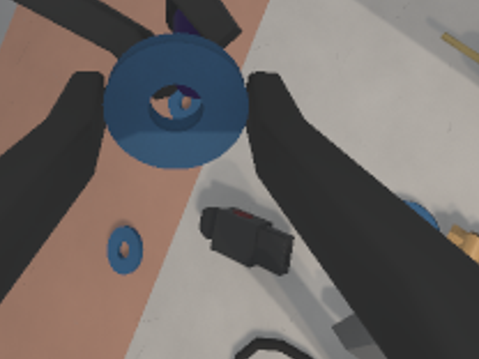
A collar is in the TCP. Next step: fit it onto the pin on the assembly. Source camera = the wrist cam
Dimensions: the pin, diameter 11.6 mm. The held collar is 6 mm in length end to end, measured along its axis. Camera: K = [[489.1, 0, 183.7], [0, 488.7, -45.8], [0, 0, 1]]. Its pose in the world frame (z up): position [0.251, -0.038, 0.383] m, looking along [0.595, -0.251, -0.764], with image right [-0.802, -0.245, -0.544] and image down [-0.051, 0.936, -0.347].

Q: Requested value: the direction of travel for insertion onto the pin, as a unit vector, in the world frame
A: [0.61, -0.50, -0.62]

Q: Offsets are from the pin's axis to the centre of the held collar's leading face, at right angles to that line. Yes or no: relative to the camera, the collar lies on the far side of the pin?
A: Yes

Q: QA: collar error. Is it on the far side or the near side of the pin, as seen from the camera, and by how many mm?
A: Far side, 1.8 mm

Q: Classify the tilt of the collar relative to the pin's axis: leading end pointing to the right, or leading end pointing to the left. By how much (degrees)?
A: 1° right

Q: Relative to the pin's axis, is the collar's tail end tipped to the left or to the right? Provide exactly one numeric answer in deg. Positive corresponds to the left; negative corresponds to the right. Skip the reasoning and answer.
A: +1
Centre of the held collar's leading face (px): (176, 96)
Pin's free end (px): (197, 81)
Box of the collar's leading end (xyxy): [106, 32, 245, 154]
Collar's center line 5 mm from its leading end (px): (176, 107)
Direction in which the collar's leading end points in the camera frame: [-0.01, -0.28, 0.96]
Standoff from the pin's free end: 3.1 mm
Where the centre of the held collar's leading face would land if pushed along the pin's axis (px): (175, 89)
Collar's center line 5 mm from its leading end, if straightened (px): (176, 107)
